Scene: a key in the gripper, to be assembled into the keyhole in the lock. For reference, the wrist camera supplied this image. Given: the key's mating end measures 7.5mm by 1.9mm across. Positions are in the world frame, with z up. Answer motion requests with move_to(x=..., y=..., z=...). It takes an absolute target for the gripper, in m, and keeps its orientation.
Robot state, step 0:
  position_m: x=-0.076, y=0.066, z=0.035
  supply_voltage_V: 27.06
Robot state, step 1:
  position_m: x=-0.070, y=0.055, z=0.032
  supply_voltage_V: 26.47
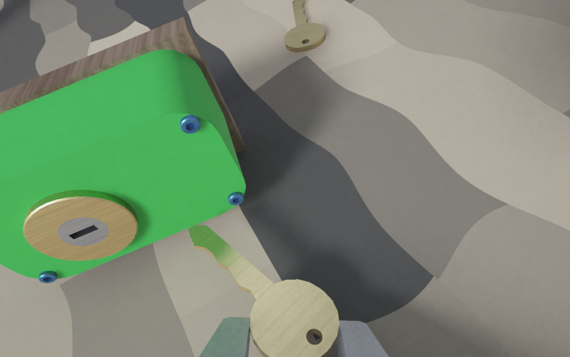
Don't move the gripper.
move_to(x=-0.070, y=0.055, z=0.032)

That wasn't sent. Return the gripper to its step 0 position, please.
move_to(x=-0.076, y=0.066, z=0.035)

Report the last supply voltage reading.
26.47 V
